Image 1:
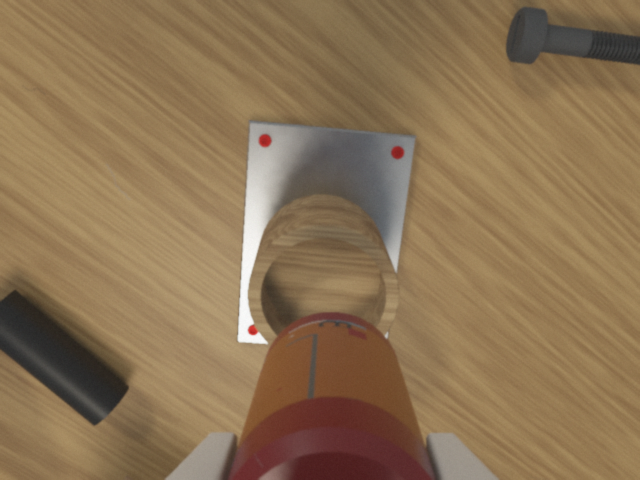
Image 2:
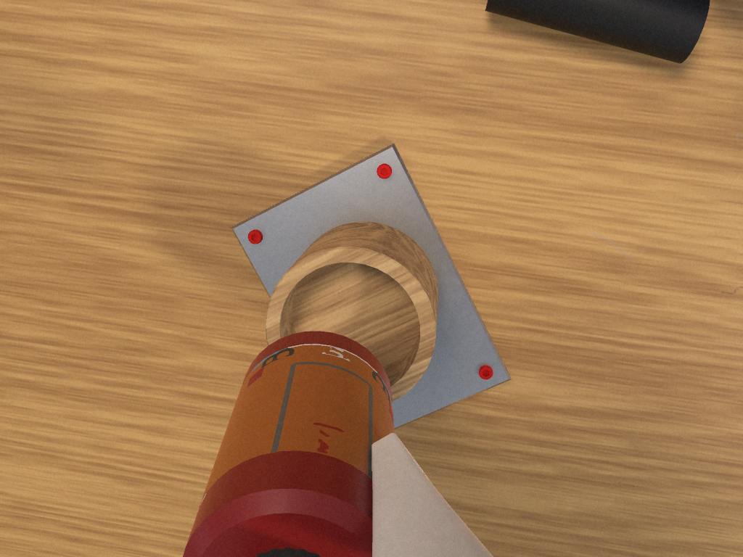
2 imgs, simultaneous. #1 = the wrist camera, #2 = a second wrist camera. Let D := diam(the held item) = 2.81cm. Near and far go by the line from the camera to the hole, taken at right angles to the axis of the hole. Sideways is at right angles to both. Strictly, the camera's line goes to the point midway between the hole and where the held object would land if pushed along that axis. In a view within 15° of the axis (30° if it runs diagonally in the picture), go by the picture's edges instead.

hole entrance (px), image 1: (323, 298)
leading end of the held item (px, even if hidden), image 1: (331, 374)
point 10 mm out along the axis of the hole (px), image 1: (324, 313)
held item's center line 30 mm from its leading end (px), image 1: (331, 451)
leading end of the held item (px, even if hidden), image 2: (317, 394)
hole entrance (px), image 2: (349, 331)
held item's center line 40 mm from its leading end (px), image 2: (298, 535)
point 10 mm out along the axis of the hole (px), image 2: (343, 345)
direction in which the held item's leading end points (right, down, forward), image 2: [0.00, -0.34, 0.94]
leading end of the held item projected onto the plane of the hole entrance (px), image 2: (345, 330)
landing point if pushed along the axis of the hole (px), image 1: (326, 300)

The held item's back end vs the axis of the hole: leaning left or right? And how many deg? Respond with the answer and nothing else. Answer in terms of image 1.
left, 1°

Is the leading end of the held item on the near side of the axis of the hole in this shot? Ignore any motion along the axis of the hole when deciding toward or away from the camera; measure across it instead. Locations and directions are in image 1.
no

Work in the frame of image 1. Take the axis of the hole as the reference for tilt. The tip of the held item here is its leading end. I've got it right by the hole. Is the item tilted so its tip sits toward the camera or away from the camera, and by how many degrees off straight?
Tip away from the camera, 8°

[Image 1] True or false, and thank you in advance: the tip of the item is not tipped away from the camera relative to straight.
False

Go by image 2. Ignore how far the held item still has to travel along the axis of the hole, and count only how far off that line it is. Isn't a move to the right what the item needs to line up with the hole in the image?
Yes

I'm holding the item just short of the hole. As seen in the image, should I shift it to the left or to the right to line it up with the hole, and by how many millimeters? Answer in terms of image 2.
To the right, 1.0 mm
